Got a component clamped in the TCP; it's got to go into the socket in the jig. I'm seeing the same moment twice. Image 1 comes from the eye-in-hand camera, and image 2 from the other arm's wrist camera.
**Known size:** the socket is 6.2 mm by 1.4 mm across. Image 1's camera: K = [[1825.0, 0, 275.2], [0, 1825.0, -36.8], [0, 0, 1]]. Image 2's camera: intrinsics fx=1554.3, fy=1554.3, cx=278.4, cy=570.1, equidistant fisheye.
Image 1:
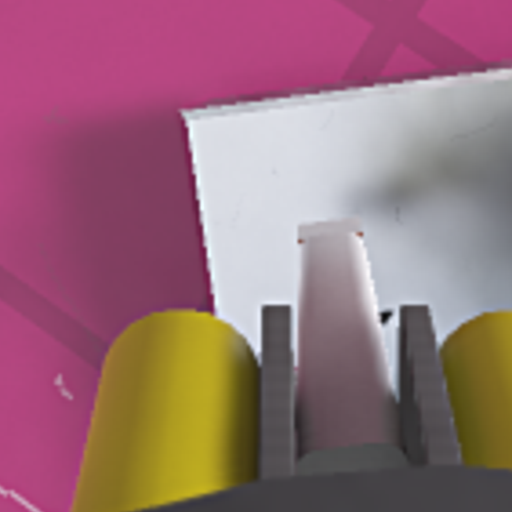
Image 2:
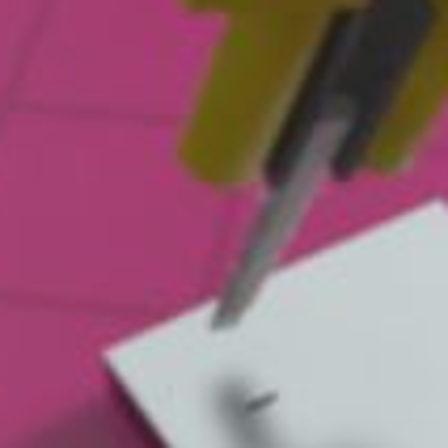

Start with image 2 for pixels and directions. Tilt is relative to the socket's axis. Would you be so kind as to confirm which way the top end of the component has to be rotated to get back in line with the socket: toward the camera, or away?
Away
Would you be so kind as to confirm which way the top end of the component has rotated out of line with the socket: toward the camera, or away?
Toward
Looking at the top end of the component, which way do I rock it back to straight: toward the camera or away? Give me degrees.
Away from the camera, 3°
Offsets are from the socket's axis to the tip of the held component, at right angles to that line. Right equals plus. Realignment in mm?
5.4 mm
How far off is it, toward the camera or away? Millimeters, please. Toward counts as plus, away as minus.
-9.0 mm
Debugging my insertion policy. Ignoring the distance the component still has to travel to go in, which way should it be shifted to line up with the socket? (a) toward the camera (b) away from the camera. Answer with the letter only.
a
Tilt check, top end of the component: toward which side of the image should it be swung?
Left
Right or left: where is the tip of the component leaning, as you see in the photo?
left
